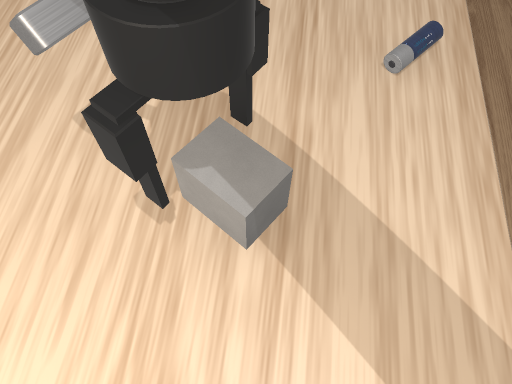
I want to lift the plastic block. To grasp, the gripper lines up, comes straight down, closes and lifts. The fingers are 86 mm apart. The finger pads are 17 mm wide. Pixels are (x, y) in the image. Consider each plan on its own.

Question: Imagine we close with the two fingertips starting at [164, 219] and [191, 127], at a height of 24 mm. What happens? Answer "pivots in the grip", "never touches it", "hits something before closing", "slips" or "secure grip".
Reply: slips

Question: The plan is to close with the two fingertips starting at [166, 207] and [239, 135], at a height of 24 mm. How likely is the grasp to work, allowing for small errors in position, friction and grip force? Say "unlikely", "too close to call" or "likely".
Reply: likely

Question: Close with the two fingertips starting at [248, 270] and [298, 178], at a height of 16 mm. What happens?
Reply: It slips out as the fingers close.

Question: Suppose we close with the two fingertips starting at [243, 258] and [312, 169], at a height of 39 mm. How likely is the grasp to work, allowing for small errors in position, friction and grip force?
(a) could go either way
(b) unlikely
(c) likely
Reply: b

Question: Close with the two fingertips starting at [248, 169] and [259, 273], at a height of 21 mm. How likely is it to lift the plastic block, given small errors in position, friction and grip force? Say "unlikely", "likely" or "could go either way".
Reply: unlikely

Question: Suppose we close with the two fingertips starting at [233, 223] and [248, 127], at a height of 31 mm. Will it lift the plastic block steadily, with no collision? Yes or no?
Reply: No

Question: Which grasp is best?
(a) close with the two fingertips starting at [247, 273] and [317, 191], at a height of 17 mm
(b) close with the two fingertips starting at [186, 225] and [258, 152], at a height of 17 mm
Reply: (b)

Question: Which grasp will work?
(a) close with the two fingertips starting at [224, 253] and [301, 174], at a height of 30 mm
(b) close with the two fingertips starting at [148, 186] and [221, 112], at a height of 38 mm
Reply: (a)

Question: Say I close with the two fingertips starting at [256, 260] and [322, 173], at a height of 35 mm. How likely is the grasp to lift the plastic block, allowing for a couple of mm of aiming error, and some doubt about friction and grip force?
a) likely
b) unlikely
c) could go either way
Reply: b
